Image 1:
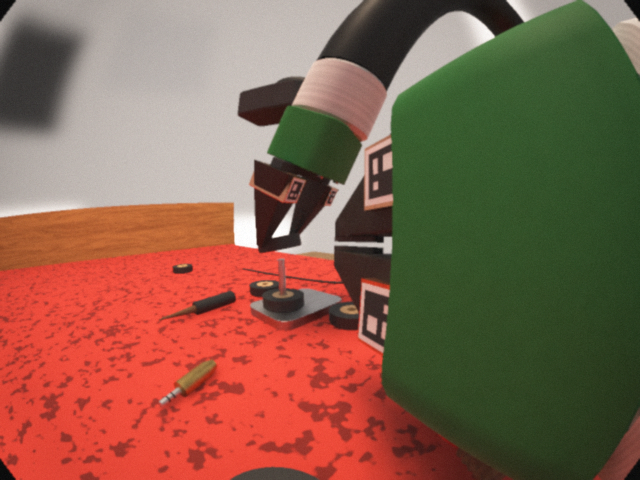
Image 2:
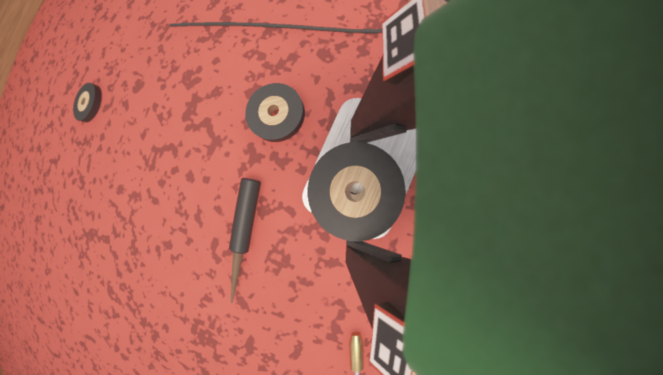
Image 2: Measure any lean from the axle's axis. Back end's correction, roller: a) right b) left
a

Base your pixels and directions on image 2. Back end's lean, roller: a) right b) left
b

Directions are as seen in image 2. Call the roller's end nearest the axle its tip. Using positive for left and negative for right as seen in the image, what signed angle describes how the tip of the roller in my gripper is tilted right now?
-11°

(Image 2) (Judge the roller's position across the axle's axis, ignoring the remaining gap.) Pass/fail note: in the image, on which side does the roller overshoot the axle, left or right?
Right

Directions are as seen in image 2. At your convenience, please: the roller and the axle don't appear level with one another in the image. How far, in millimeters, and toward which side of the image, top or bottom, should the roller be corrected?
Toward the top, 2.3 mm
